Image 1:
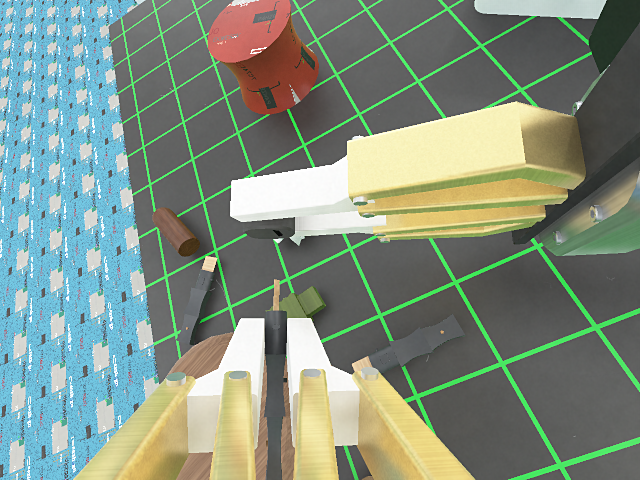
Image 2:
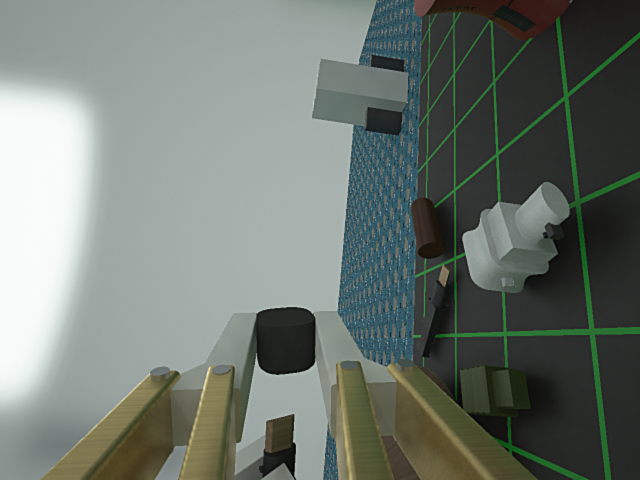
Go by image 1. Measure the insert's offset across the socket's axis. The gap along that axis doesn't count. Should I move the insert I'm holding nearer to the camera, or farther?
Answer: I should move it farther.
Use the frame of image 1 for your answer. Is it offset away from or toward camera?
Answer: Toward
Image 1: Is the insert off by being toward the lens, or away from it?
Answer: Toward the lens, 1.4 mm.
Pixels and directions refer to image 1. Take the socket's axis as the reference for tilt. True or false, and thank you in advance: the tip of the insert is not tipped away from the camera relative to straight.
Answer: False
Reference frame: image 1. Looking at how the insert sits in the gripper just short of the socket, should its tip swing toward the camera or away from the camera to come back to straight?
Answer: Its tip should swing 4° toward the camera.
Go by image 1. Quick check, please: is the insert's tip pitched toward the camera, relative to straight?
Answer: No
